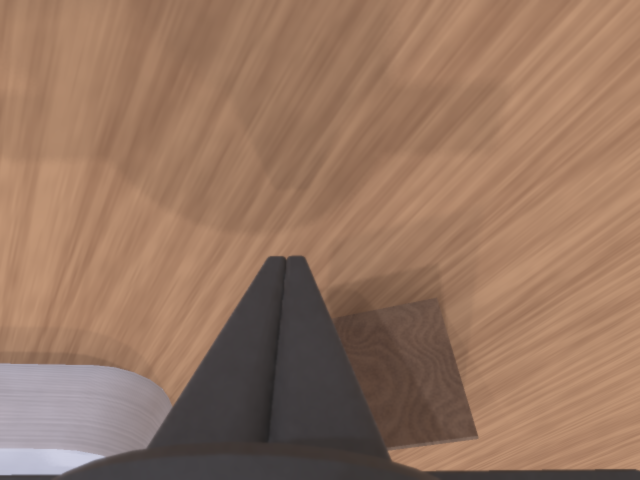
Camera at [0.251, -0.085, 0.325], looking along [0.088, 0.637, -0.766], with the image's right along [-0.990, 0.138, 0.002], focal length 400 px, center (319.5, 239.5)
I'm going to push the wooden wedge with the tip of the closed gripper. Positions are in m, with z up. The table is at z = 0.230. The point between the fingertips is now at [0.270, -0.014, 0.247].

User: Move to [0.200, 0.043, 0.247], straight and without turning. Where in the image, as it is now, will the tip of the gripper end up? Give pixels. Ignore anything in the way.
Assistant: [522, 361]

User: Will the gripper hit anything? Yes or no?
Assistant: Yes
